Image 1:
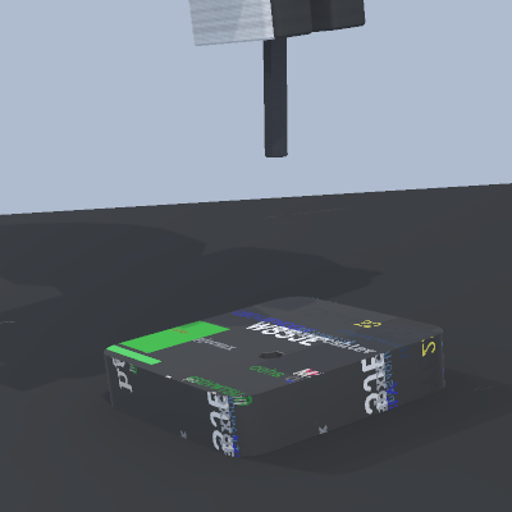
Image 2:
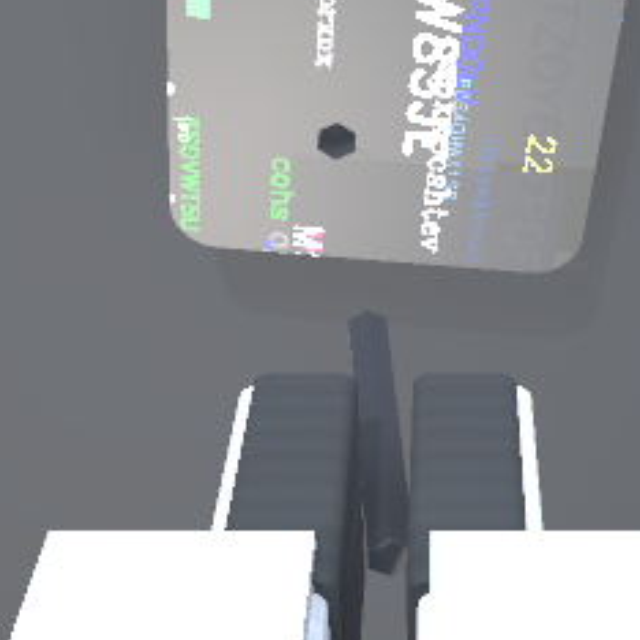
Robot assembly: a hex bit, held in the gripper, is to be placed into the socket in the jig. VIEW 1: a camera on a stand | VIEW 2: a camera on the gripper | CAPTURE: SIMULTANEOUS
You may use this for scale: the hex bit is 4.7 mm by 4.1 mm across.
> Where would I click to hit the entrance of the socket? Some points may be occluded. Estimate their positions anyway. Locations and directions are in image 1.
(271, 355)

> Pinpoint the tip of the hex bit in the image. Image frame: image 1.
(276, 156)

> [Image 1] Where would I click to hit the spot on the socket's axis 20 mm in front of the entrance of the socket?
(261, 261)

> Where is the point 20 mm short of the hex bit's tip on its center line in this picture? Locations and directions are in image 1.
(275, 51)

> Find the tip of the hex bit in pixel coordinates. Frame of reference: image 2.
(367, 326)

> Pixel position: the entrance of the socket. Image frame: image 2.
(336, 141)

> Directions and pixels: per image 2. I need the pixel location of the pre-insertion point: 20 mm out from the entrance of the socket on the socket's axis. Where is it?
(324, 223)

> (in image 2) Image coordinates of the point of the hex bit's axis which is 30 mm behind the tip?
(388, 530)

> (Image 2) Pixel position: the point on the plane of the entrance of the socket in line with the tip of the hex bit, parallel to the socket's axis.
(383, 144)

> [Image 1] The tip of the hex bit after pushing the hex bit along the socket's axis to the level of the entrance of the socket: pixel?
(294, 347)

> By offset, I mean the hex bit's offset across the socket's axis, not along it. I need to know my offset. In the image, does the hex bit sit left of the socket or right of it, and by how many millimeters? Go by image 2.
Right of it, 6.2 mm

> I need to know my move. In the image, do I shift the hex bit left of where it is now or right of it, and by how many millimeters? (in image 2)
Left of it, 6.2 mm

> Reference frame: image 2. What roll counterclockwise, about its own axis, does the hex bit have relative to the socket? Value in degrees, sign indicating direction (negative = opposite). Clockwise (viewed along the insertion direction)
+6

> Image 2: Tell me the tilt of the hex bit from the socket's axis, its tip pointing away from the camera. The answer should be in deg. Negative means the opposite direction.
+1

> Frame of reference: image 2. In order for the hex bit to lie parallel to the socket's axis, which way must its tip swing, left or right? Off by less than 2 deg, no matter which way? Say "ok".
Right

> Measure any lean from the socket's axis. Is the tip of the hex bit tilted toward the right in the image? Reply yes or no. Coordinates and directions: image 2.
no

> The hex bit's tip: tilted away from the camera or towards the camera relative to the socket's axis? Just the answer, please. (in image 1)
Towards

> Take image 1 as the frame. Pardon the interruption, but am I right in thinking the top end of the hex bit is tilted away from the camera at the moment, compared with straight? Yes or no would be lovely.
Yes

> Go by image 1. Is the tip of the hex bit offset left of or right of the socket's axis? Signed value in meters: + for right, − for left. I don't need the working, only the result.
+0.0050
